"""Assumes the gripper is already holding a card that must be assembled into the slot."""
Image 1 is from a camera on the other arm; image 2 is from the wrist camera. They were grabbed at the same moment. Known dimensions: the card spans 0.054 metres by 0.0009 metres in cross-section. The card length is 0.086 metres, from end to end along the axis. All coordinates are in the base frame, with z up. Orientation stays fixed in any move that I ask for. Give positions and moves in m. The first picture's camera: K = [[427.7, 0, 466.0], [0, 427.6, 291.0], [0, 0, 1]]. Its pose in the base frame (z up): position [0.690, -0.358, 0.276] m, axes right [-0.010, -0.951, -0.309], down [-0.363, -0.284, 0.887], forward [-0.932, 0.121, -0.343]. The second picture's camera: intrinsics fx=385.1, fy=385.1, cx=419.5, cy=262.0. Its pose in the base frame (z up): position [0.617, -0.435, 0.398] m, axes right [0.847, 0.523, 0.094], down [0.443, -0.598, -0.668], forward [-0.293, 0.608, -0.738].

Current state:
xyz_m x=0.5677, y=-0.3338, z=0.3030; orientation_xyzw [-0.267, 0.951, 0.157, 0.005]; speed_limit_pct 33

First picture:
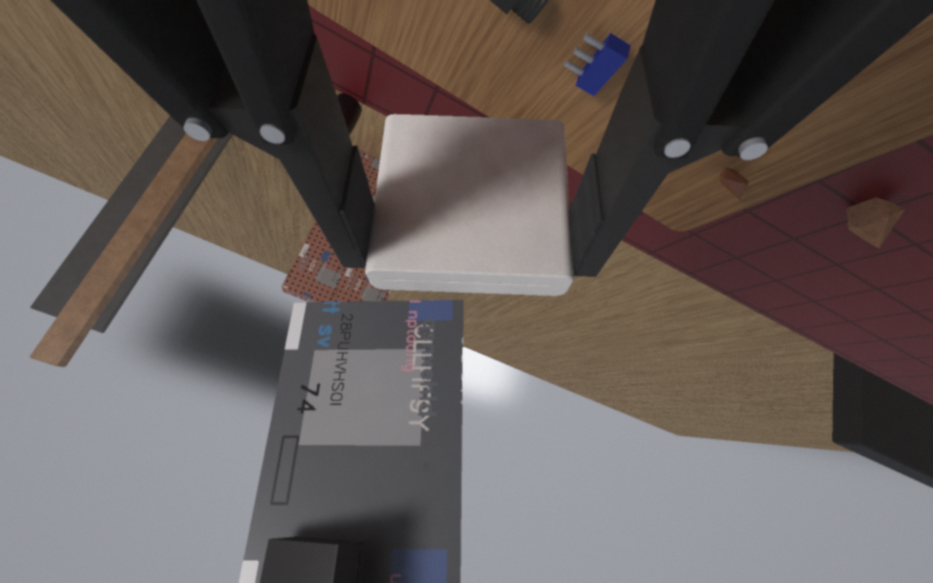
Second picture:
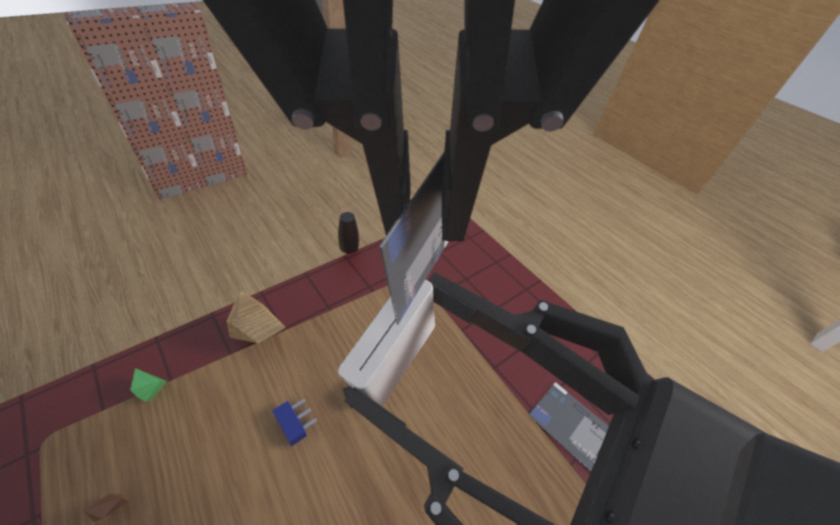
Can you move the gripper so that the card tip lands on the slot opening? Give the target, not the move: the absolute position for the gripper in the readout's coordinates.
x=0.5639, y=-0.3577, z=0.2868
